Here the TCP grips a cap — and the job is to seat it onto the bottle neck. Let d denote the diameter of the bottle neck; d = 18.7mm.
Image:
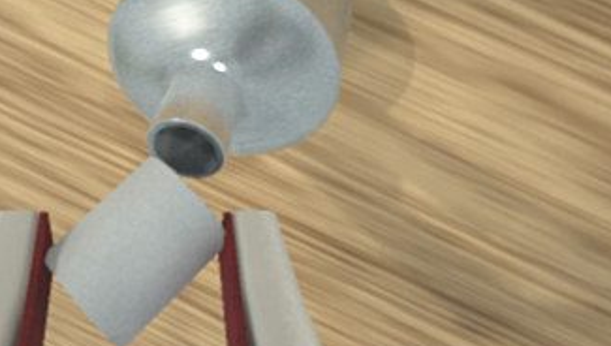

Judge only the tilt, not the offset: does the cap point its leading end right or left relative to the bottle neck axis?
right

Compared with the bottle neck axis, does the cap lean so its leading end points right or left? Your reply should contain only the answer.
right

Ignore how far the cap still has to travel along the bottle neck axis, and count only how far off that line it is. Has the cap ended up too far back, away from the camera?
Yes

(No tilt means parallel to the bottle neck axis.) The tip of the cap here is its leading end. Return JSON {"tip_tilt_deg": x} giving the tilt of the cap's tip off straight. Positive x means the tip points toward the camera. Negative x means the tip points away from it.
{"tip_tilt_deg": 28}

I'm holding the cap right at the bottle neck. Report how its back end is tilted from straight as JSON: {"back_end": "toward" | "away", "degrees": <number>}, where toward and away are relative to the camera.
{"back_end": "away", "degrees": 28}

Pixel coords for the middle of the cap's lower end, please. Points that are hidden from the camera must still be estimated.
(188, 198)

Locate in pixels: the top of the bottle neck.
(184, 150)

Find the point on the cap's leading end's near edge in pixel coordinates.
(183, 179)

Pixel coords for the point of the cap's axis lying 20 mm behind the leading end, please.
(120, 264)

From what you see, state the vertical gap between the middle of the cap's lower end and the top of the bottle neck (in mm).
9.2

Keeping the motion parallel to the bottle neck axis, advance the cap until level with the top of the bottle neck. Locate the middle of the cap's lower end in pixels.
(199, 167)
